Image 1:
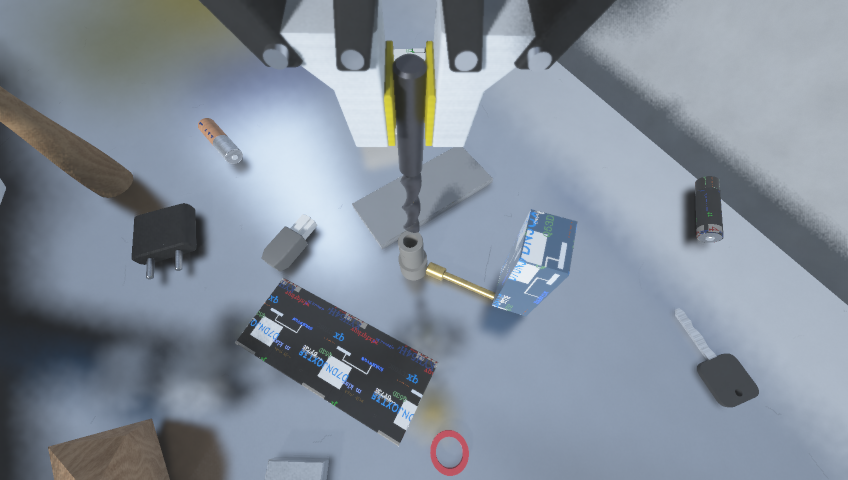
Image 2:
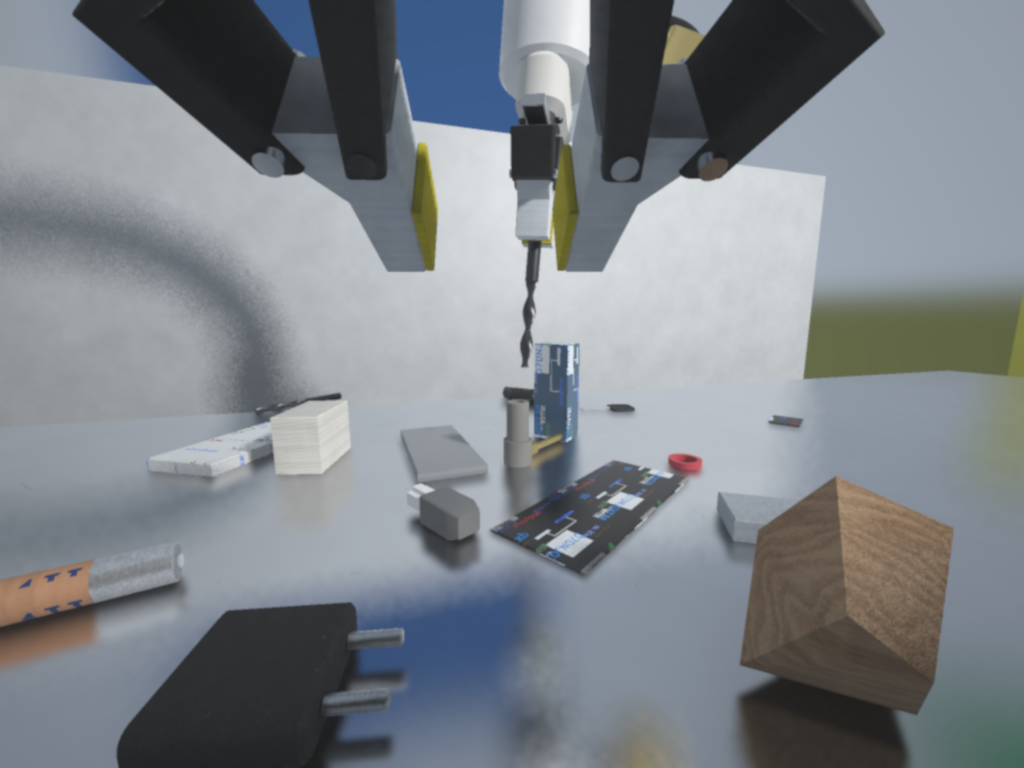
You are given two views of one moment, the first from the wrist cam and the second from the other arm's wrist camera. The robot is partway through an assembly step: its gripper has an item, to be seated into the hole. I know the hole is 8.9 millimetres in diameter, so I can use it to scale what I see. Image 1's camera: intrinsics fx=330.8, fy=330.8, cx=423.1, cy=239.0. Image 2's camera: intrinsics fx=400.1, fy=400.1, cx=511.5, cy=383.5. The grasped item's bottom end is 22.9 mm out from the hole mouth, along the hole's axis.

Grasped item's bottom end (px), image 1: [411, 228]
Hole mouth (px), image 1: [410, 240]
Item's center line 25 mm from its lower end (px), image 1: [411, 206]
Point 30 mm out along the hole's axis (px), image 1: [406, 214]
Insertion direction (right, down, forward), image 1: [0.03, 0.45, 0.89]
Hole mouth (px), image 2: [517, 401]
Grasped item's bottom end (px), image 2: [524, 367]
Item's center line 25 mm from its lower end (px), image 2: [527, 329]
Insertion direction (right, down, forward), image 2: [0.00, 0.99, 0.16]
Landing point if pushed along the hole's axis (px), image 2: [524, 401]
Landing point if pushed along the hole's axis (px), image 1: [413, 247]
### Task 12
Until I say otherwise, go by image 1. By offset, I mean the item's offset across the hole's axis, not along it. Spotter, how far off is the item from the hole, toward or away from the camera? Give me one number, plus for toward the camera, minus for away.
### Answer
+4 mm
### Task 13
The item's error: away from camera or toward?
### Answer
Toward the camera.
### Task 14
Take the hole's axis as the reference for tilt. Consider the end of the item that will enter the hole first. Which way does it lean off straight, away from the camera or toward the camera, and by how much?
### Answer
Away from the camera, 4°
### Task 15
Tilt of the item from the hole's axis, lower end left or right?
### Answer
Left
